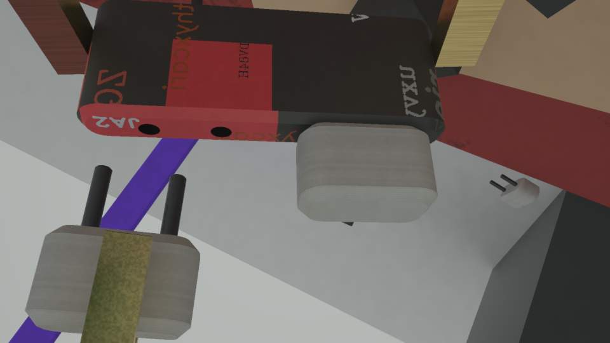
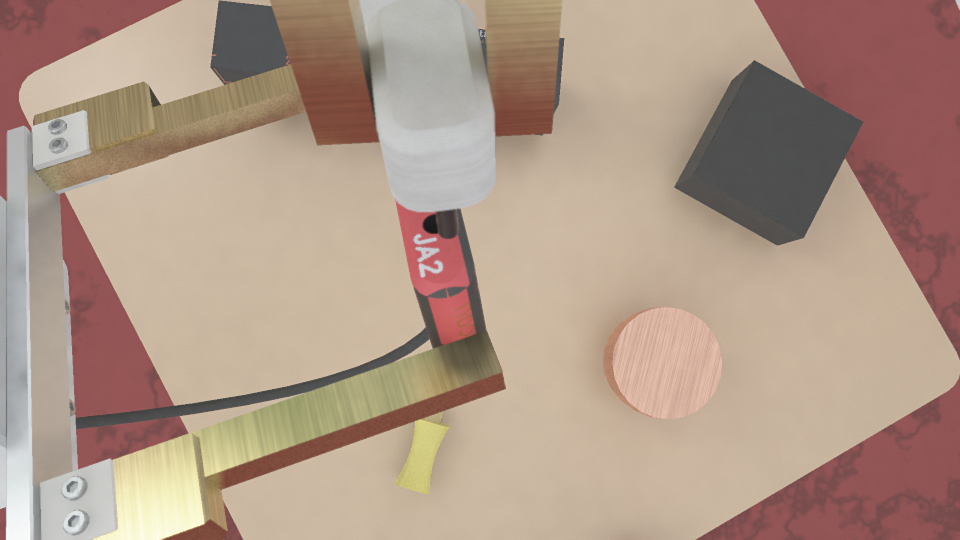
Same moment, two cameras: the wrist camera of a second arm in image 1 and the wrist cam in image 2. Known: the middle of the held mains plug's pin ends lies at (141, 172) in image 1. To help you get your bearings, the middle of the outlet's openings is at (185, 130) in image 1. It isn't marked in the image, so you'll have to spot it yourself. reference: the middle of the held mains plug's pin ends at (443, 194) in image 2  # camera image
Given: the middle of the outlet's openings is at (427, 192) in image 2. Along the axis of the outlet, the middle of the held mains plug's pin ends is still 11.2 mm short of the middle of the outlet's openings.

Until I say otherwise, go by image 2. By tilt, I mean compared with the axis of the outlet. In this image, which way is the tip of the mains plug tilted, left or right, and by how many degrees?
Left, 3 degrees
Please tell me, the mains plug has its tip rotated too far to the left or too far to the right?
Too far to the left.
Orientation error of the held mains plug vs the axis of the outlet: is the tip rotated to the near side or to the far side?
far side
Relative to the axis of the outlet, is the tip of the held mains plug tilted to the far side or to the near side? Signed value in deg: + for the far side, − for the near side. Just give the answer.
4
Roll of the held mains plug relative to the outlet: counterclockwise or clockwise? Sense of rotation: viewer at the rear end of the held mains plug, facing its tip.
clockwise
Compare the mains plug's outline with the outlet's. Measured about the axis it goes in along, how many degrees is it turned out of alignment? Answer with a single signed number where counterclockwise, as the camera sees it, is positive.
-4 degrees
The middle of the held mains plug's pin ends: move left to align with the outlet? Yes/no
yes
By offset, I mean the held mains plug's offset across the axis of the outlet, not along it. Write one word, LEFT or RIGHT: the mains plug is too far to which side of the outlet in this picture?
RIGHT
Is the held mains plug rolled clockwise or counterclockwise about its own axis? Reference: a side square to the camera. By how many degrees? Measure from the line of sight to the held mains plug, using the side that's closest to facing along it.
1 degree counterclockwise
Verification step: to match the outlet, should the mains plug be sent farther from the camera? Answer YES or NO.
YES
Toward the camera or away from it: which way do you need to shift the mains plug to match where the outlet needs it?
Away
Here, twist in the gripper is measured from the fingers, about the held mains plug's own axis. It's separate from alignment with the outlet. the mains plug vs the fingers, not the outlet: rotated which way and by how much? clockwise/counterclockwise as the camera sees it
counterclockwise, 6°
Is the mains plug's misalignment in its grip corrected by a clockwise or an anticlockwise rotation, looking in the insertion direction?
Clockwise
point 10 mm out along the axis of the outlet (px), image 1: (182, 163)
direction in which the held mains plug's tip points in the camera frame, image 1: [0.05, -0.91, 0.41]
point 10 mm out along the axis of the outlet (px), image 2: (420, 164)
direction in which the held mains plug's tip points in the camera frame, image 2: [0.03, 0.49, 0.87]
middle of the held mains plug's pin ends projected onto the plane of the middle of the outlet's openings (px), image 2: (449, 224)
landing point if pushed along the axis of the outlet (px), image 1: (146, 135)
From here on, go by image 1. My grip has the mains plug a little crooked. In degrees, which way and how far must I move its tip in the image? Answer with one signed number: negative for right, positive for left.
4°
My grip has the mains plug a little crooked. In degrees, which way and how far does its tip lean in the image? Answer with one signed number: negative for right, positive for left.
-4°
